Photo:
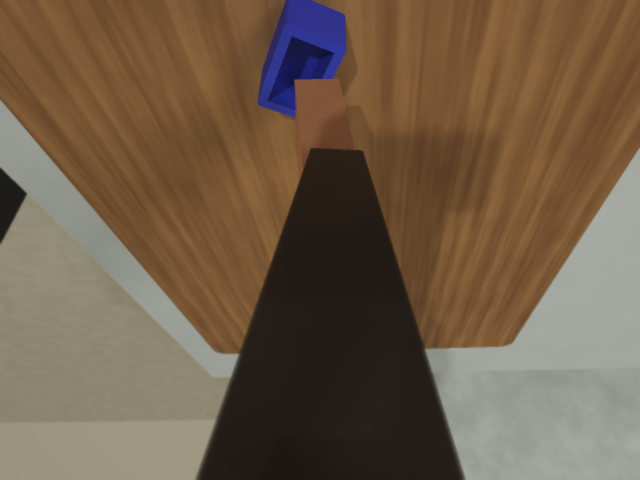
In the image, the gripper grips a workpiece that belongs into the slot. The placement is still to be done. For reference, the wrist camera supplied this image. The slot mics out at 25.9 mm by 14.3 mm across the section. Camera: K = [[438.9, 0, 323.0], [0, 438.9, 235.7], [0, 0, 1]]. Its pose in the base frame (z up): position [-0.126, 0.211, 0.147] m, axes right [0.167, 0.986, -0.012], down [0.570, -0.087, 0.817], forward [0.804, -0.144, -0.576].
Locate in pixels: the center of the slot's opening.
(299, 78)
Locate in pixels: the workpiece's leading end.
(316, 115)
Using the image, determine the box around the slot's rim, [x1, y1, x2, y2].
[267, 36, 334, 113]
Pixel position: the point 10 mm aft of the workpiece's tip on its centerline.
(318, 134)
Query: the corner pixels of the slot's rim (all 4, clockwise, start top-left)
(291, 36), (334, 53), (305, 113), (267, 100)
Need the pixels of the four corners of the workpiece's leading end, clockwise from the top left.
(294, 79), (338, 78), (335, 146), (296, 148)
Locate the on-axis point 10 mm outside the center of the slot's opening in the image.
(297, 97)
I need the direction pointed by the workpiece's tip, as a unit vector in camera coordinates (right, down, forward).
[-0.09, -0.74, 0.66]
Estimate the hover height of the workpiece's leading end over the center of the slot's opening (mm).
17.2 mm
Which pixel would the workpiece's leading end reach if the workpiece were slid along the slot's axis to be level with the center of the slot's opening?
(317, 81)
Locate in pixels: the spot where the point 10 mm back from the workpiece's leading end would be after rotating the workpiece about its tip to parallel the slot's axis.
(315, 137)
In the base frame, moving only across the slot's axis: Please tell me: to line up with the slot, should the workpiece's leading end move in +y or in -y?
-y
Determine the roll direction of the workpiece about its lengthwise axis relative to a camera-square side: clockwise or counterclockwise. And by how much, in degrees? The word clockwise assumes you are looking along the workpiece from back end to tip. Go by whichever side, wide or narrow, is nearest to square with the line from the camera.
Clockwise, 7.7°
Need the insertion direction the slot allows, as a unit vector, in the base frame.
[0.00, 0.00, -1.00]
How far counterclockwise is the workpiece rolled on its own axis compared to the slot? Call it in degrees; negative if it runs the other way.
20.9
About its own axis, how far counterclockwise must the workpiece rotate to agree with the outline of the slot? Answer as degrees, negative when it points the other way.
-20.9
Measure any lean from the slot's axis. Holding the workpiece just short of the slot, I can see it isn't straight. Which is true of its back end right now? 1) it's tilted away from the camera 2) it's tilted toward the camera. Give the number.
2
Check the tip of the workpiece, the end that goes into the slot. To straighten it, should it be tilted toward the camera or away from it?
Toward the camera
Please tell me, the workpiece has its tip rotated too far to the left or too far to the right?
Too far to the left.
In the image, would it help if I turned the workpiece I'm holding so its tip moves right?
Yes
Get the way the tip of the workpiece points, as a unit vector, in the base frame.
[0.10, -0.12, -0.99]
